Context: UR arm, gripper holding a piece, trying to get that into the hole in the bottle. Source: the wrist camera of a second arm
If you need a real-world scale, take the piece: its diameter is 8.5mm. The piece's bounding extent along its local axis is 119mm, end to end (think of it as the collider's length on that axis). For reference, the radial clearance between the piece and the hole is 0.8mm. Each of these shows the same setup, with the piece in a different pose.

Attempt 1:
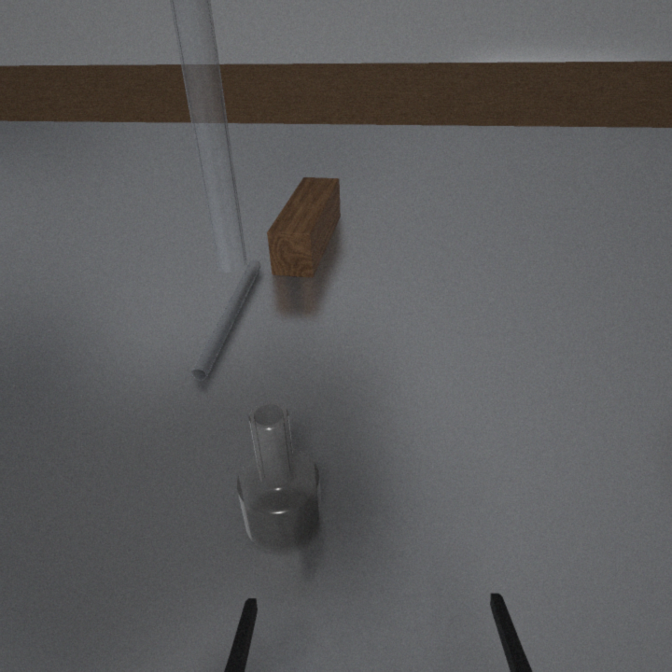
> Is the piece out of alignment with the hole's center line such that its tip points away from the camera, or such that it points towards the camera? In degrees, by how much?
0°
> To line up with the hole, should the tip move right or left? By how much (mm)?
Right, 3.8 mm
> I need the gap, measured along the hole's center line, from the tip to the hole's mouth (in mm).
57.2 mm

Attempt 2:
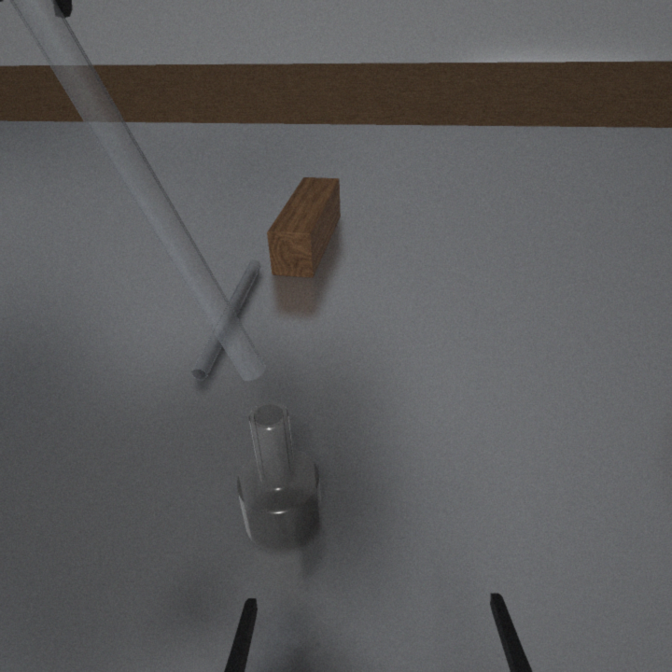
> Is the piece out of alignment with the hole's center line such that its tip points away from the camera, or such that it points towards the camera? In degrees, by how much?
Towards, 7°
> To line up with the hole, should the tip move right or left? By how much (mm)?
Right, 2.5 mm
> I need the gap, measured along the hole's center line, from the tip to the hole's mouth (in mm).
18.7 mm

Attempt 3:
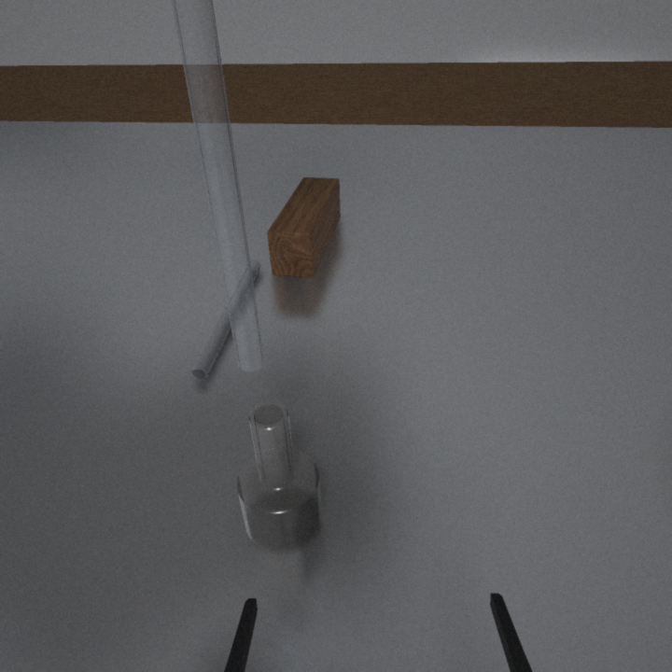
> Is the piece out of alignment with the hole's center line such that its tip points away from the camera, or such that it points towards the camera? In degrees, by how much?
0°
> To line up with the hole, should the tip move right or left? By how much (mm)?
Right, 2.9 mm
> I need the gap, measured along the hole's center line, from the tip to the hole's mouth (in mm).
22.4 mm

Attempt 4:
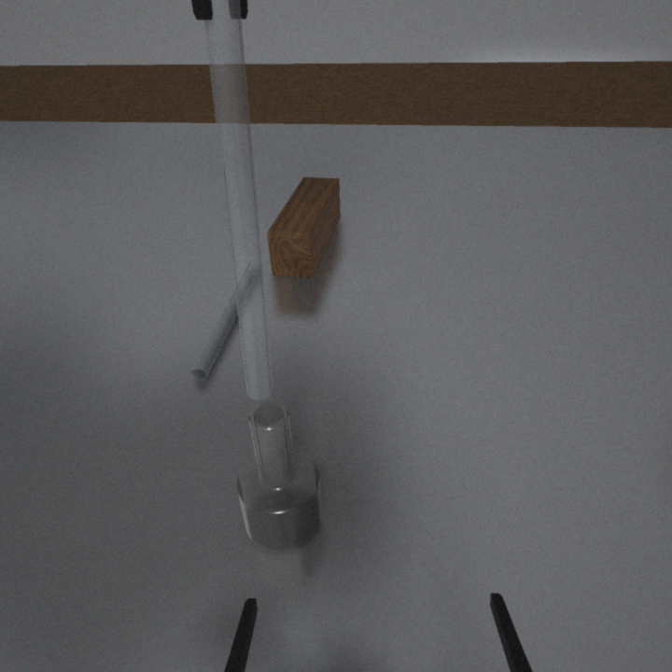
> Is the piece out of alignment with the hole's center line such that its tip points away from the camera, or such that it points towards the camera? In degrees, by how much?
Towards, 5°
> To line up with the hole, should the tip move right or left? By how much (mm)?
Right, 1.7 mm
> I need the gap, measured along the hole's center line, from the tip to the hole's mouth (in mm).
9.0 mm
